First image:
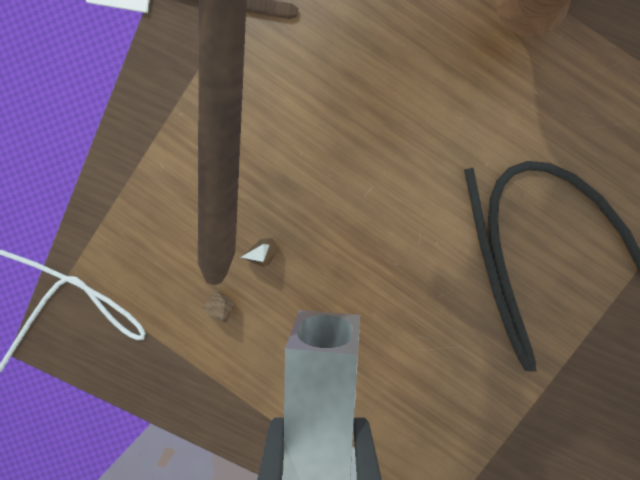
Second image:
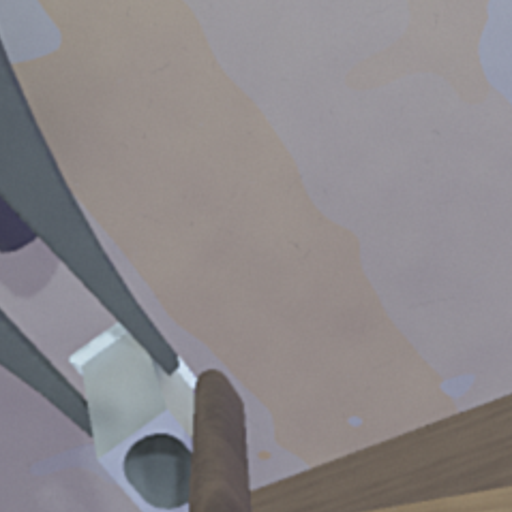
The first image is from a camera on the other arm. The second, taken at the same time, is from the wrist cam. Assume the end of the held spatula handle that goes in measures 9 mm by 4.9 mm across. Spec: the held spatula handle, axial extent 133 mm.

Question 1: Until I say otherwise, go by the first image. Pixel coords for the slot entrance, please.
(325, 330)

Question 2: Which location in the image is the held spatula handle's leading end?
(216, 276)

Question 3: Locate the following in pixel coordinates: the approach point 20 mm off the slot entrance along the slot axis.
(329, 240)

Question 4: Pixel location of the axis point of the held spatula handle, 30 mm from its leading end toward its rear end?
(220, 105)

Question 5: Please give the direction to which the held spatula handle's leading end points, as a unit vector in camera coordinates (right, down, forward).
[-0.12, 0.88, 0.46]

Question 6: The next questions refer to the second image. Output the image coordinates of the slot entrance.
(163, 471)

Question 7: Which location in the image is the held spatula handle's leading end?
(219, 386)

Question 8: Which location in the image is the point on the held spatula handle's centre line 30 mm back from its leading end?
(220, 479)

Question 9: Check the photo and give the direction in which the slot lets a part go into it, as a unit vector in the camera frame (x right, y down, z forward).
[-0.22, -0.26, 0.94]

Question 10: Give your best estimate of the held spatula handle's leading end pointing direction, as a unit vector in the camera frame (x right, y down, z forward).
[-0.02, -0.17, 0.98]

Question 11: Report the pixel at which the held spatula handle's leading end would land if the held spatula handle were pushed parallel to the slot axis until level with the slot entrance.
(199, 340)

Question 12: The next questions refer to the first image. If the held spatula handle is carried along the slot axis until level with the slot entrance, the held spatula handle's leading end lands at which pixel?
(218, 361)

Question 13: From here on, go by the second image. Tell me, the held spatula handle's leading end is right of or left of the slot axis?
Right

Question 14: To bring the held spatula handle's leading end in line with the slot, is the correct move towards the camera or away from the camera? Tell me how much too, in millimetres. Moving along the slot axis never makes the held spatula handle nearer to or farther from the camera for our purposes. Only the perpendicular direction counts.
Away, 20.8 mm

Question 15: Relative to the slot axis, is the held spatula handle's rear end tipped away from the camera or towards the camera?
Towards

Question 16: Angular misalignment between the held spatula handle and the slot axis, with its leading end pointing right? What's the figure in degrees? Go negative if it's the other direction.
9.1

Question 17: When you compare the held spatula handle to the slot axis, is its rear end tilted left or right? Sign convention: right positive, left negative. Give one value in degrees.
-9.1

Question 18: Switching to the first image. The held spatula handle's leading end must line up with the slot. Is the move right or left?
Right
